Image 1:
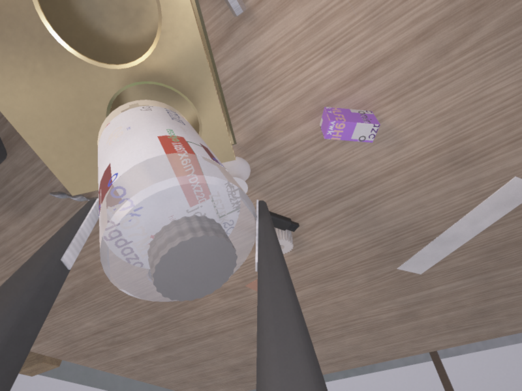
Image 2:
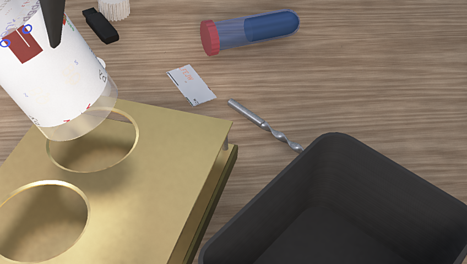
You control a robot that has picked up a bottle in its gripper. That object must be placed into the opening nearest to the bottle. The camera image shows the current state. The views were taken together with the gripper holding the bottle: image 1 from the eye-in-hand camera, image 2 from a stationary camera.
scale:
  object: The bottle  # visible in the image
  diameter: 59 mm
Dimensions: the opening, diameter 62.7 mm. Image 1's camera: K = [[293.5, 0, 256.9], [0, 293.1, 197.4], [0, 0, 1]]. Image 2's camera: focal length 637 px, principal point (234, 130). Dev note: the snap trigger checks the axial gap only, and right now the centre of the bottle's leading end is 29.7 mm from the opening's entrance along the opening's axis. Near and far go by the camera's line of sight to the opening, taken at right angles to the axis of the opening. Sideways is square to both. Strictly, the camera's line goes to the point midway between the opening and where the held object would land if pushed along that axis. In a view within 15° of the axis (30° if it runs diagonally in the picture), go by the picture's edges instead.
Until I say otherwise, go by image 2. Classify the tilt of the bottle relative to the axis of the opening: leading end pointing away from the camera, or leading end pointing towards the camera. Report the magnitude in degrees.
8 deg towards
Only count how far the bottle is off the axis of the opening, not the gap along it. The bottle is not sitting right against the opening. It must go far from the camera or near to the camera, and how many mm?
Far from the camera, by 2.0 mm.
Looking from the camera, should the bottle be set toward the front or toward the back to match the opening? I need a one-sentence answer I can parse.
It should be set toward the back.
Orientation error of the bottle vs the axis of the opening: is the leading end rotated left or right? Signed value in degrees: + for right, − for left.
19
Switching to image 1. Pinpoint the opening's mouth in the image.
(155, 126)
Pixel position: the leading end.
(149, 145)
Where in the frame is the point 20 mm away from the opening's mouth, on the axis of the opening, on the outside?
(152, 141)
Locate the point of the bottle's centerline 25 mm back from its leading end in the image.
(155, 160)
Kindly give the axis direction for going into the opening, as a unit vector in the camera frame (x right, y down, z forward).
[-0.12, -0.68, 0.73]
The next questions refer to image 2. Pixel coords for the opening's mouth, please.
(92, 138)
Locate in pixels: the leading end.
(81, 110)
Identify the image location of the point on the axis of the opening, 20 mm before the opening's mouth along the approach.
(87, 118)
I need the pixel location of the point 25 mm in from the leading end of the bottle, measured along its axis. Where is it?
(61, 84)
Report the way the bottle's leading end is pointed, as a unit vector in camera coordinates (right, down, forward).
[0.38, 0.66, 0.65]
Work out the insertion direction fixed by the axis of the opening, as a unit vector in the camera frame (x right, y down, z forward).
[0.04, 0.71, 0.70]
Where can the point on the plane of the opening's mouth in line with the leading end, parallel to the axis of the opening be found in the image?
(89, 140)
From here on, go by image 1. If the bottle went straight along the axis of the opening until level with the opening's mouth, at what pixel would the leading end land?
(155, 123)
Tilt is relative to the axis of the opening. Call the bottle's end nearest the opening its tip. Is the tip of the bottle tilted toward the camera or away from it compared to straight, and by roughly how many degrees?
Away from the camera, 16°
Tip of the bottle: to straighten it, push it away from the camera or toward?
Toward
